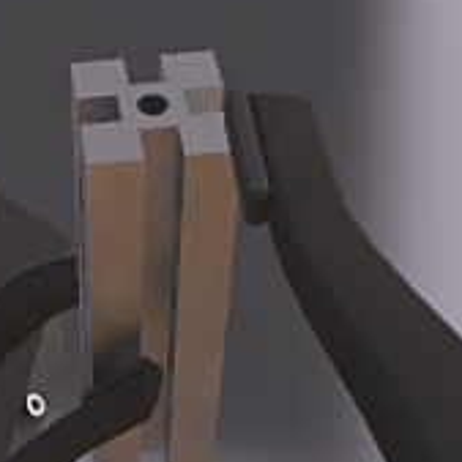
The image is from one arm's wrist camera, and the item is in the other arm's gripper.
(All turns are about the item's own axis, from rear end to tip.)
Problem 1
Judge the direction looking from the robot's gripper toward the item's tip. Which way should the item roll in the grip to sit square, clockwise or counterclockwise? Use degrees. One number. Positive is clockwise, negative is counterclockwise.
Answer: -18
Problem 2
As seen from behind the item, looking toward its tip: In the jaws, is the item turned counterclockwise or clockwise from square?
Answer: clockwise
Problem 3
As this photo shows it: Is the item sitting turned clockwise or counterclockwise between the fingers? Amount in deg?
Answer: counterclockwise, 18 deg
